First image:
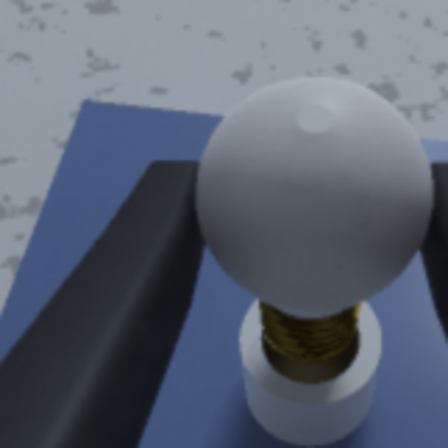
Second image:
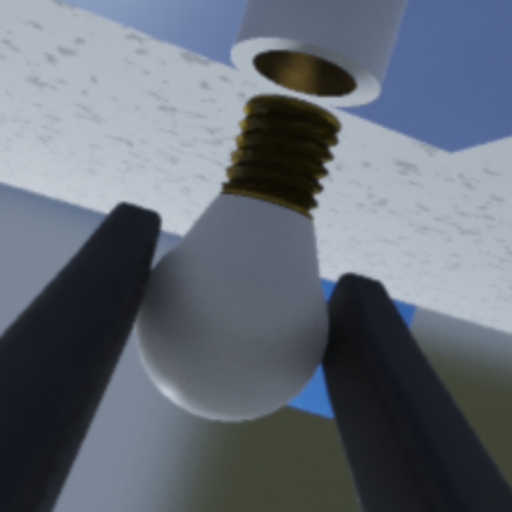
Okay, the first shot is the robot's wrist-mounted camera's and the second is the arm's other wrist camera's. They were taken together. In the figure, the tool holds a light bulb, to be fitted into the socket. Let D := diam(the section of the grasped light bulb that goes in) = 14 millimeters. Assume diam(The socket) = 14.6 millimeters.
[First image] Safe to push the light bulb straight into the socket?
Yes. It's lined up and straight, so guide it straight in.
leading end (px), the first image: [309, 321]
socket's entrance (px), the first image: [310, 338]
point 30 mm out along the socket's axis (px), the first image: [314, 224]
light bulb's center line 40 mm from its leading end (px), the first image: [314, 139]
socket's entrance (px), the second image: [303, 74]
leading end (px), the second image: [294, 113]
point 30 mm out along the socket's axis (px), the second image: [240, 285]
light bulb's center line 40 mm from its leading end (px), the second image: [210, 393]
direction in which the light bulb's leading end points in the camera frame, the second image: [0.29, -0.96, -0.01]
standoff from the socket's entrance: 5.3 mm
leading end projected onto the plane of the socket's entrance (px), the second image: [305, 75]
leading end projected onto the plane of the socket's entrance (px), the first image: [308, 337]
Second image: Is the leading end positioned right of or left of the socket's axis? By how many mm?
right, 0.3 mm
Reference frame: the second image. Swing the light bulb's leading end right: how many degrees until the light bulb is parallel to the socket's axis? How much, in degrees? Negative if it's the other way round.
0
